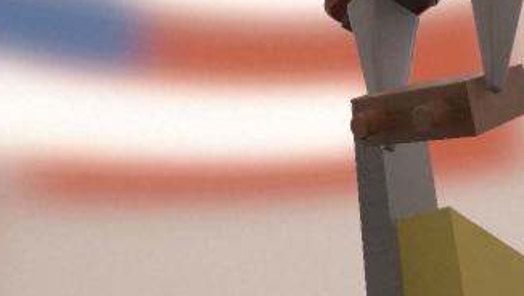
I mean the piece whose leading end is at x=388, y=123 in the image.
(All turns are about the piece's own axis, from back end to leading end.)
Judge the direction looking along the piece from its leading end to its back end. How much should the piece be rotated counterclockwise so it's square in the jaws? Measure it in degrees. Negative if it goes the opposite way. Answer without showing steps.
+17.9
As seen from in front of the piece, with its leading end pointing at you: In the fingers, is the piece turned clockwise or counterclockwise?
clockwise
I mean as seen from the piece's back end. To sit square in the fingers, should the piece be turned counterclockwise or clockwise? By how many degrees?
clockwise, 17.9°
